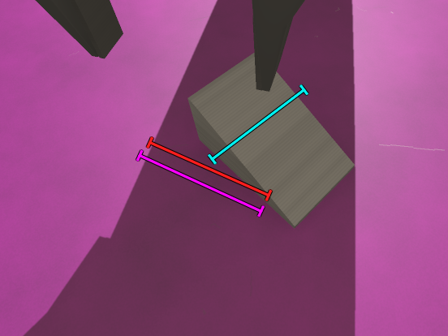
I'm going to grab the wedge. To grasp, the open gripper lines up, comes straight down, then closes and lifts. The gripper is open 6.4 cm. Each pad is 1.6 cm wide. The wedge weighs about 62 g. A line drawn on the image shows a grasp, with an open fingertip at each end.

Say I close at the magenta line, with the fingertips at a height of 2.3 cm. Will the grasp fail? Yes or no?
Yes
